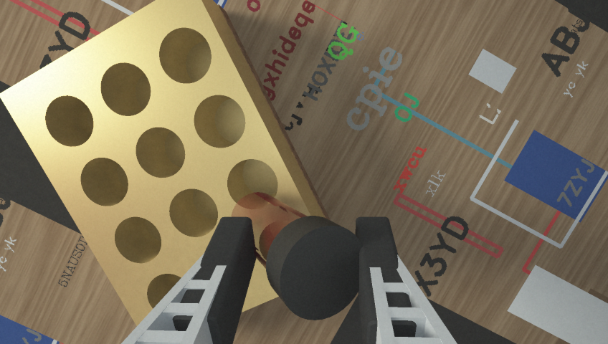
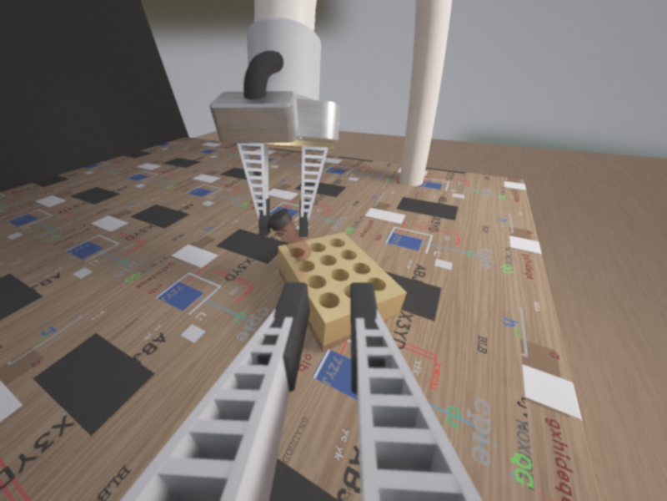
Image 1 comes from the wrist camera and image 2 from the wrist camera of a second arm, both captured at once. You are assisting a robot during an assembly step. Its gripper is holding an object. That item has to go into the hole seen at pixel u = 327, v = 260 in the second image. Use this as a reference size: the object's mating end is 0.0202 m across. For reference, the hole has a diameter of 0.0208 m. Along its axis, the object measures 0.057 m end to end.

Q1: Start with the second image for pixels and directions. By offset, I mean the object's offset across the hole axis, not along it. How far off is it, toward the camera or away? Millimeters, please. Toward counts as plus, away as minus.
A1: +1 mm
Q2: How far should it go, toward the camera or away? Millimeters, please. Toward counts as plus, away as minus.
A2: -1 mm
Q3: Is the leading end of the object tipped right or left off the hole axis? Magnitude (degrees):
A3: 30° right
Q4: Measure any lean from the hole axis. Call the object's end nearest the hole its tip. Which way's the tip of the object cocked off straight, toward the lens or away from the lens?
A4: Away
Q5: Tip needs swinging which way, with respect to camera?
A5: Toward the camera.
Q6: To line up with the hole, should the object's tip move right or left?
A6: right
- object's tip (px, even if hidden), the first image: (255, 216)
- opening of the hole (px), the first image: (193, 213)
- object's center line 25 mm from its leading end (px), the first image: (278, 235)
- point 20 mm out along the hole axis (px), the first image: (171, 228)
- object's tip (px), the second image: (304, 255)
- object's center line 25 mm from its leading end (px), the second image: (292, 239)
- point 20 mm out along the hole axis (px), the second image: (329, 245)
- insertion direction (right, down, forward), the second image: [-0.07, 0.82, 0.57]
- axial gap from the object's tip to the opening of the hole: 6 mm
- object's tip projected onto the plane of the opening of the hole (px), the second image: (304, 259)
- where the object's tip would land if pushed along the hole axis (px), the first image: (258, 212)
